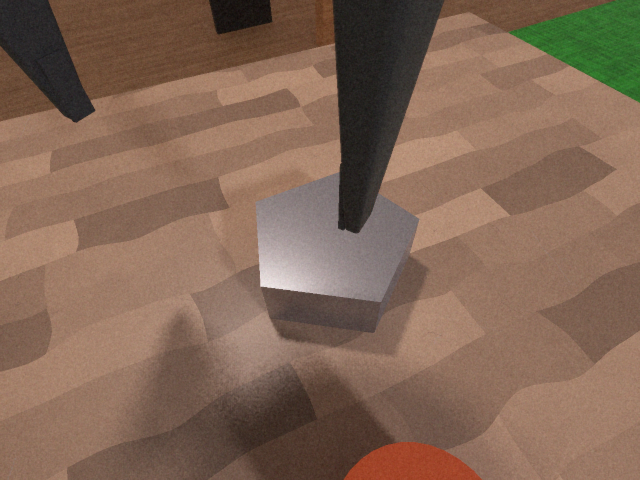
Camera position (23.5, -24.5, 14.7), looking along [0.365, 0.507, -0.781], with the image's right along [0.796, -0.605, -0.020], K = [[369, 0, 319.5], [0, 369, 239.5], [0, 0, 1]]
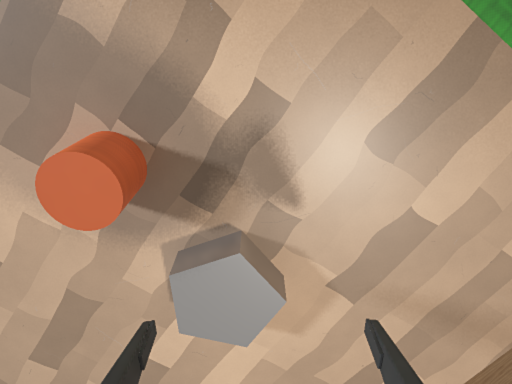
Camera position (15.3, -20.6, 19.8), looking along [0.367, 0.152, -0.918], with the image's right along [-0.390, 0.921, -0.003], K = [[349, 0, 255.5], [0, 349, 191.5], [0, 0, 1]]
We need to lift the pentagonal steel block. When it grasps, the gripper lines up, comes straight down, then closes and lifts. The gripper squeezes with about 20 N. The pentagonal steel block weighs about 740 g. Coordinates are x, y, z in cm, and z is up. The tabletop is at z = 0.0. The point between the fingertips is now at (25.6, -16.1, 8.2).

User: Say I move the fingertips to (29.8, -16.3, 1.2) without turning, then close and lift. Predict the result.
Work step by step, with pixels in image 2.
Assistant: Open fingertips: (162, 289) and (299, 288)
Their height above the table: 1.2 cm
Way in: clear.
The fingers overlap it by 1.5 cm from their tips.
Width at the pads: 6.9 cm
Once gripped, the pads press on it head-on.
Weight: about 740 g
Center of mass: (226, 290), 0.4 cm horizontally from the middle of where it's gripped
The pads can hold that.
Answer: It's held firmly, and lifts cleanly.

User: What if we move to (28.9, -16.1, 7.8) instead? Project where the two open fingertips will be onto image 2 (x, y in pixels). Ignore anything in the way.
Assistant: (138, 368) and (326, 366)

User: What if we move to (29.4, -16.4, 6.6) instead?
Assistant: (137, 352) and (312, 351)

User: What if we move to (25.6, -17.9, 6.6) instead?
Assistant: (127, 288) and (320, 286)

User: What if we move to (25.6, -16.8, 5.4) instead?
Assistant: (156, 280) and (335, 278)
